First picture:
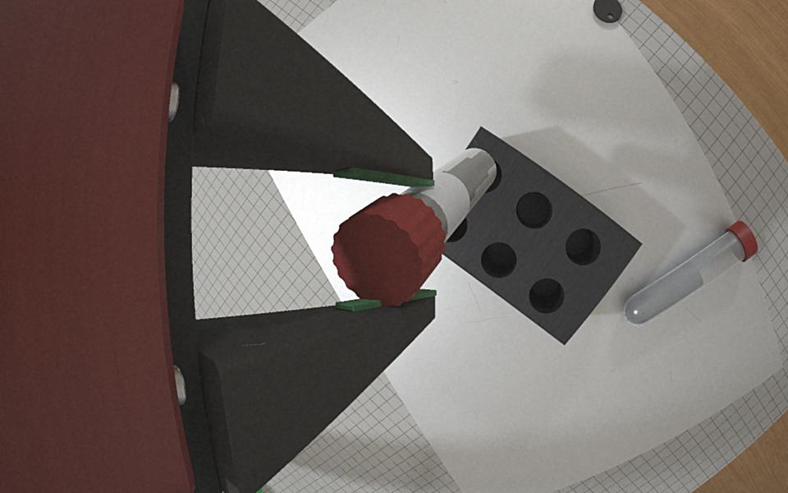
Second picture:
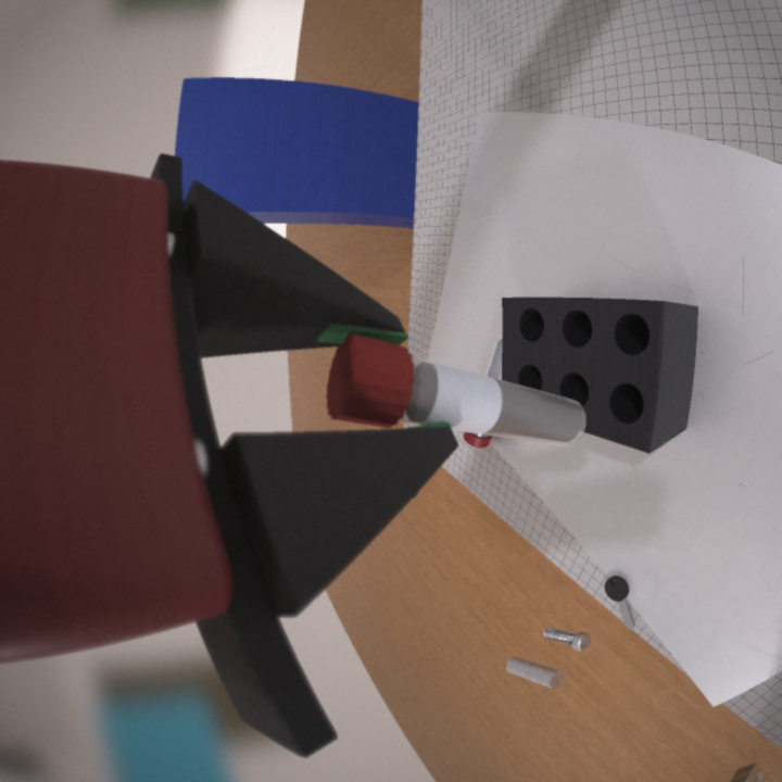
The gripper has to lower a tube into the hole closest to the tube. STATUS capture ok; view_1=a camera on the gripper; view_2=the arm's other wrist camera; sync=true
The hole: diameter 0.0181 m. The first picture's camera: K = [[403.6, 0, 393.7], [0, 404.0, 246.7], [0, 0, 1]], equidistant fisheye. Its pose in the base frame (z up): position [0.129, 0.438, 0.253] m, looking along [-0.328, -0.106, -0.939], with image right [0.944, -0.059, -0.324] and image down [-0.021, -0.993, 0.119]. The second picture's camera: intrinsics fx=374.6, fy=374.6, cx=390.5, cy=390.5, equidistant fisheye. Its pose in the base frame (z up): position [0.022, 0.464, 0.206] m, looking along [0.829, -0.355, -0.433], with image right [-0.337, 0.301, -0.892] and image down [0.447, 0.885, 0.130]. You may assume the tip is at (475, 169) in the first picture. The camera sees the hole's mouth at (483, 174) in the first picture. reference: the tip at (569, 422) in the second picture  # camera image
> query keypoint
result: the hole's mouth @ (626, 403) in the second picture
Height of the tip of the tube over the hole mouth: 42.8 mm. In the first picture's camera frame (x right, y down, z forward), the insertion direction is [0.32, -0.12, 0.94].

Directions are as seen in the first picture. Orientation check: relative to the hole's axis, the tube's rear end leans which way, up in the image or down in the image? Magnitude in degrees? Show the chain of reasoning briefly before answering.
Tip at (475, 169)
50 mm back along its center line: (433, 207)
If it were straight, that would be at (451, 156)
The difference has a component of 51.6 px down in the image
At about 3.67 px/mm, that's 51.6 / 3.67 = 14.1 mm
Its rear end leans asin(14.1 / 50) = 16° that way, so its tip points up in the image
Final answer: 16 degrees down
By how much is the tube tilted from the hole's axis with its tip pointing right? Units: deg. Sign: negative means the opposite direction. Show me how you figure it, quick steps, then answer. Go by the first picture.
Tip at (475, 169)
50 mm back along its center line: (433, 207)
If it were straight, that would be at (451, 156)
The difference has a component of 19.9 px left
At about 3.6 px/mm, that's 19.9 / 3.6 = 5.5 mm
Its rear end leans asin(5.5 / 50) = 6° that way, so its tip points right
Final answer: 6
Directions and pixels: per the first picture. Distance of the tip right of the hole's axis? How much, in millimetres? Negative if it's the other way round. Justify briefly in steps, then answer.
Tip at (475, 169), hole at (483, 174)
Gap along the axis ≈ 42.8 mm
Pushed straight in, it lands at (486, 175)
Its miss has a component of 3.0 px right
Scale that way ≈ 2.01 px/mm
Offset = 3.0 / 2.01 = 1.5 mm
Final answer: 1.5
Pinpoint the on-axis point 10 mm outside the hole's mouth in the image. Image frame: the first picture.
(481, 173)
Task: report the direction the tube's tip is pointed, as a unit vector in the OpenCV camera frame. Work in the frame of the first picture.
[0.41, -0.39, 0.82]
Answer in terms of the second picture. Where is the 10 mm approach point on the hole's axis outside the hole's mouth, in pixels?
(615, 407)
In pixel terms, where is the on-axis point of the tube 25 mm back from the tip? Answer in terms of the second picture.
(523, 413)
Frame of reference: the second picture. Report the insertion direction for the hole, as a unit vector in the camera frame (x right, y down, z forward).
[0.89, -0.13, 0.43]
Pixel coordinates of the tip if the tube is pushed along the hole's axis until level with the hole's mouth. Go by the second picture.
(623, 404)
